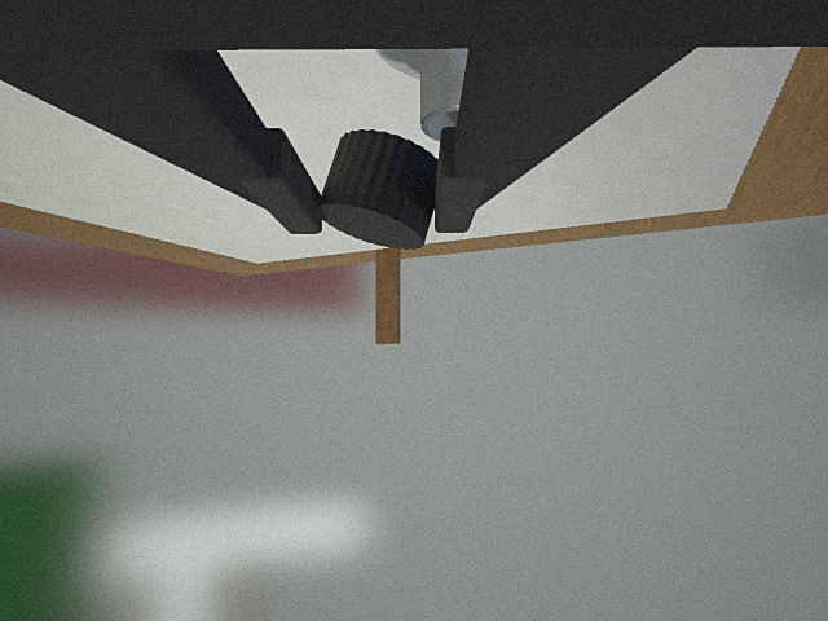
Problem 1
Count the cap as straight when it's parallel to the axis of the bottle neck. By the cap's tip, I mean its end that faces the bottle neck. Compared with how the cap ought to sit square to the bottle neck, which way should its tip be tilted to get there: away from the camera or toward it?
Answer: Toward it

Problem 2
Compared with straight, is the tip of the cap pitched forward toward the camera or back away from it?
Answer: The tip is pitched back away from the camera.

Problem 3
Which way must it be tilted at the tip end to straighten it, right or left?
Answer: left

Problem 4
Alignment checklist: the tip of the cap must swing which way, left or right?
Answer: left

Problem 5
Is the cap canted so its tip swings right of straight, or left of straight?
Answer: Right

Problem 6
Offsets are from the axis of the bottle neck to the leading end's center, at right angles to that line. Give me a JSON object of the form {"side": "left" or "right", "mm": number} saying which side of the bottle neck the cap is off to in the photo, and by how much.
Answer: {"side": "left", "mm": 17.5}

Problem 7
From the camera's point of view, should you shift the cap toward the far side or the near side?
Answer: The near side

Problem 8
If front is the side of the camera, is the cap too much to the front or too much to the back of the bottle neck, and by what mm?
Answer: Too much to the back, 1.5 mm.

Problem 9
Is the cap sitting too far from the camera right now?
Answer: Yes
